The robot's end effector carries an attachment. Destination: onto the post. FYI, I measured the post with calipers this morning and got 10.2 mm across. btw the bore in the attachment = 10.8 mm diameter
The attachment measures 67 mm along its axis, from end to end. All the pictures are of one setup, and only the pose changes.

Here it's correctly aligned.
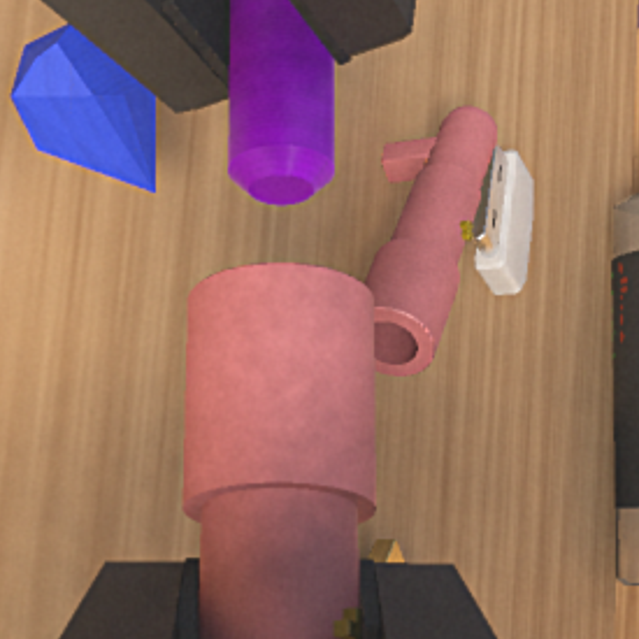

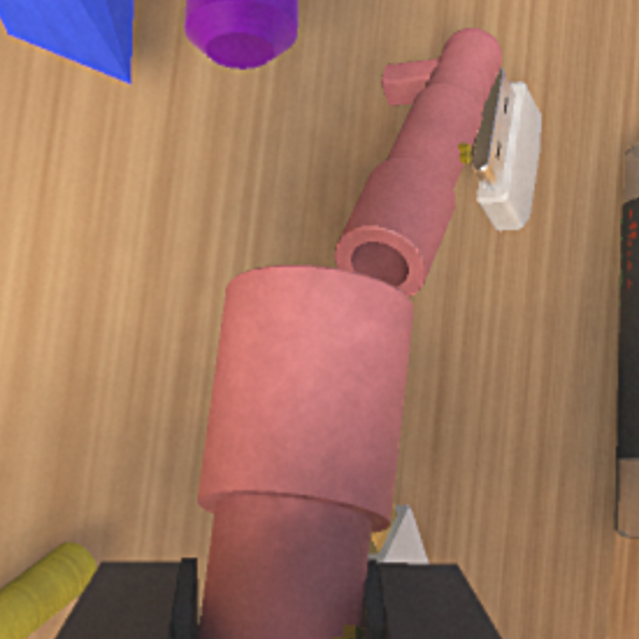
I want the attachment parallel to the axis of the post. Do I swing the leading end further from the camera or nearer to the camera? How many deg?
3° further

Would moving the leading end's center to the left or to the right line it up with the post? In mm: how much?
8.2 mm left

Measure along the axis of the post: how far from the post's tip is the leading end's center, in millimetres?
19.7 mm

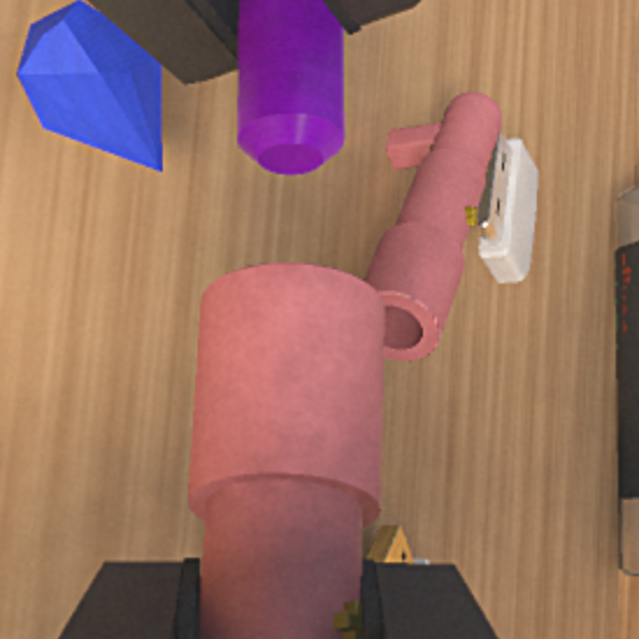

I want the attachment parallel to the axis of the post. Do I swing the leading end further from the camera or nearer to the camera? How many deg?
4° nearer

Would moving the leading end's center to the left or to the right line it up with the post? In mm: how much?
0.2 mm left

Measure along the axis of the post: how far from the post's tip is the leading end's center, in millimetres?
13.5 mm

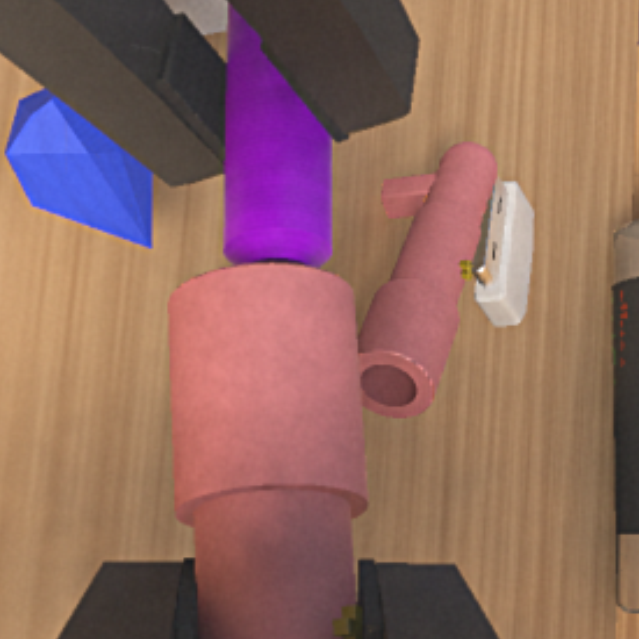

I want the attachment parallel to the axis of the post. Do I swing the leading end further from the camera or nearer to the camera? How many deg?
1° further

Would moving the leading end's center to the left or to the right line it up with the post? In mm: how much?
1.5 mm right

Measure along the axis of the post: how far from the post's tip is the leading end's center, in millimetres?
3.0 mm

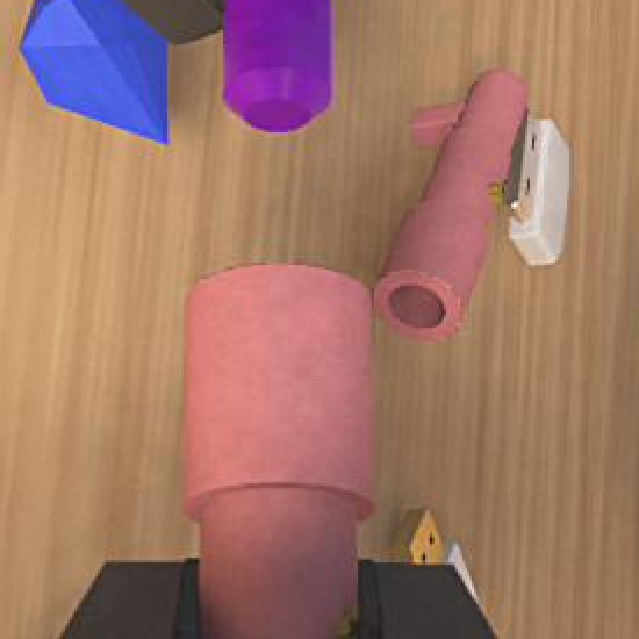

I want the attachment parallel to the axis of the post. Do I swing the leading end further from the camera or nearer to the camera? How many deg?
0°

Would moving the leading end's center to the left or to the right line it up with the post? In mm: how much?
0.2 mm left

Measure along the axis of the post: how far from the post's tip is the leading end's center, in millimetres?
16.2 mm

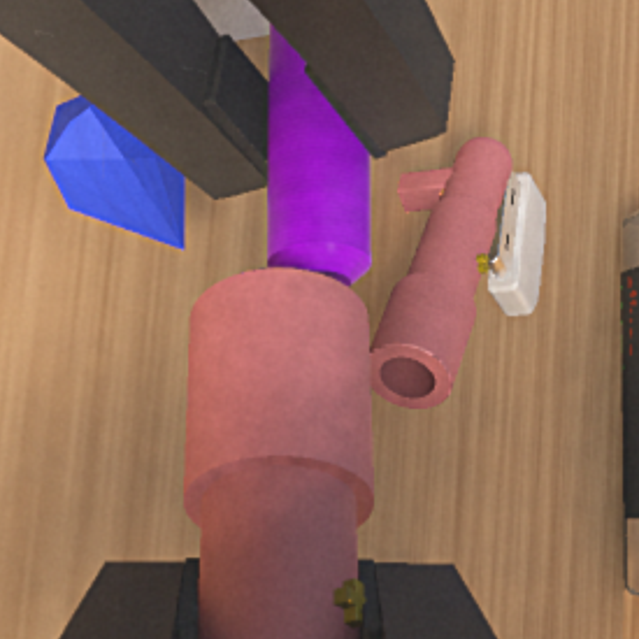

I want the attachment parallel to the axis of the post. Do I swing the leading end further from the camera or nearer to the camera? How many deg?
14° nearer

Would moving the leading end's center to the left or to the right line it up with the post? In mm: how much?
3.9 mm right

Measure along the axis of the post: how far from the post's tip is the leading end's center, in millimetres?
4.3 mm
